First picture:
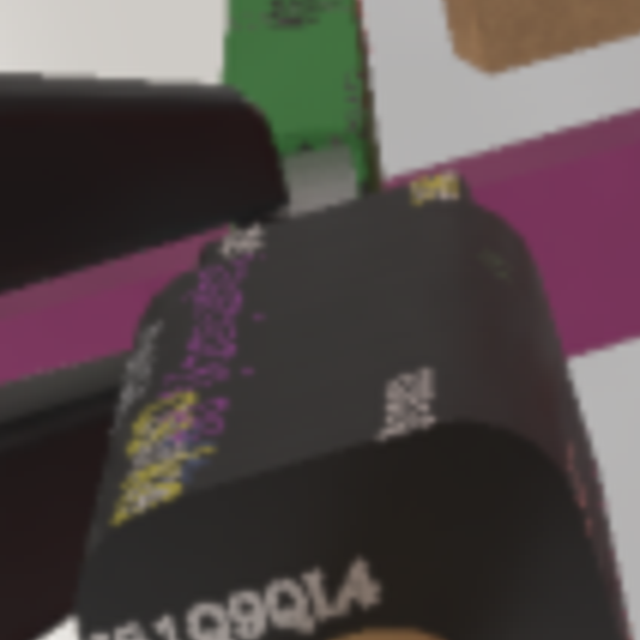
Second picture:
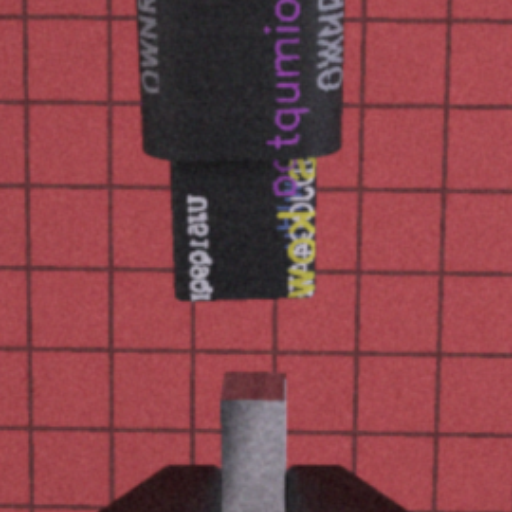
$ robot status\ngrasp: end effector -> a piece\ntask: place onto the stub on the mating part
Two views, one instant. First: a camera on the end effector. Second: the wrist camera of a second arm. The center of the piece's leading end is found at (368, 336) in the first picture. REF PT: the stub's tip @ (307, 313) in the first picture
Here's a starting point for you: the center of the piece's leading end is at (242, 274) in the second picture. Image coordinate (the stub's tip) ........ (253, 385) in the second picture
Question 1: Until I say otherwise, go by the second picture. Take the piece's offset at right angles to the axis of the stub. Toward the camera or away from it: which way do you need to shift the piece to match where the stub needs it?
Toward

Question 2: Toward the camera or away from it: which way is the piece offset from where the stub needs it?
Away

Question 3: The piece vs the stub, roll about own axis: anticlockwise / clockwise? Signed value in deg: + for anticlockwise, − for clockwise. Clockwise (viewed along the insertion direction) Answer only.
6

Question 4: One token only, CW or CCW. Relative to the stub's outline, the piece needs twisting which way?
CW

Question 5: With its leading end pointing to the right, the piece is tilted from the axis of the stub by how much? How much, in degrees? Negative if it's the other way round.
0
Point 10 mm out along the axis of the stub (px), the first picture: (309, 364)
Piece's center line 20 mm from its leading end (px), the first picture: (368, 456)
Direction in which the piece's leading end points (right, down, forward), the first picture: [0.00, -0.19, 0.98]
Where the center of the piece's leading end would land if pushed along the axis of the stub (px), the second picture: (243, 372)
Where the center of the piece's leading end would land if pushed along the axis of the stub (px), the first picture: (363, 278)

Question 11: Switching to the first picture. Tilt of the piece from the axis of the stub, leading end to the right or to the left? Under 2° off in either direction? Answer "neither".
neither

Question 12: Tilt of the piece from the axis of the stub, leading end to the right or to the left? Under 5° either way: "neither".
neither
